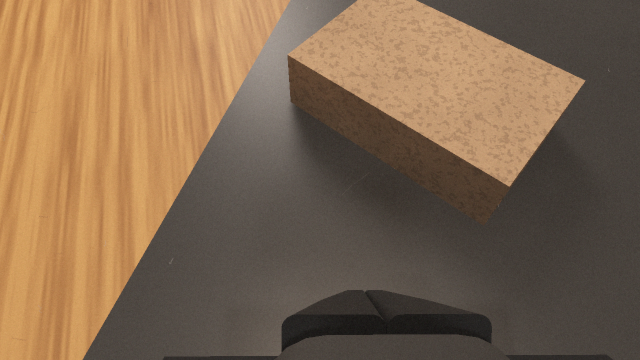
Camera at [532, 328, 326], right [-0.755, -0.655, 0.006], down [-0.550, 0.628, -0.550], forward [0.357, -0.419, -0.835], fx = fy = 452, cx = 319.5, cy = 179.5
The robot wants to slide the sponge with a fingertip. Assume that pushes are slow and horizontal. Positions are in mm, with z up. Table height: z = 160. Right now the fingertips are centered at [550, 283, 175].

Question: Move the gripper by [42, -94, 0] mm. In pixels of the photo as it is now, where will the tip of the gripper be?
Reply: [417, 98]

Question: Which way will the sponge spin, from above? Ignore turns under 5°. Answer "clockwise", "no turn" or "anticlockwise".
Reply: no turn

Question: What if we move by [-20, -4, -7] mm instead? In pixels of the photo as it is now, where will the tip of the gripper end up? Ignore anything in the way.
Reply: [417, 351]

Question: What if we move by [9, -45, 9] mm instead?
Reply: [421, 198]

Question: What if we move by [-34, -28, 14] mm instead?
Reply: [510, 304]

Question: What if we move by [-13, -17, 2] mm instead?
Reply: [425, 299]

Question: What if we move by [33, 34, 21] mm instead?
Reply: [208, 305]

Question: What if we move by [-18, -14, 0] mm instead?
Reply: [432, 319]

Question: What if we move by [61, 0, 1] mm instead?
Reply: [238, 208]
